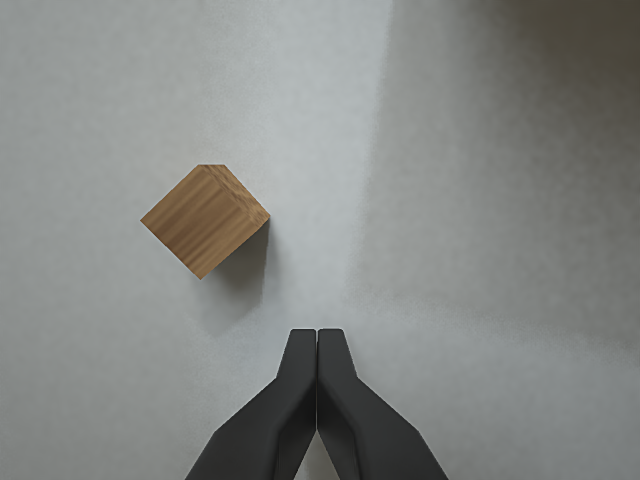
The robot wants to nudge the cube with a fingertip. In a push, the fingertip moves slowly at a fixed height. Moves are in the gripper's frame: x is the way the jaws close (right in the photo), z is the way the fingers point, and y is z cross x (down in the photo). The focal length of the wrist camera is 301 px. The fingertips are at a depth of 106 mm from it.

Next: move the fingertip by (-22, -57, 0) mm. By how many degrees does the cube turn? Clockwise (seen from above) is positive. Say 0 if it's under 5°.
-49

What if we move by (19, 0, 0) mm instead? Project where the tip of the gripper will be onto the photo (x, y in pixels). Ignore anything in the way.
(370, 353)

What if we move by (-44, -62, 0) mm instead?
(170, 173)
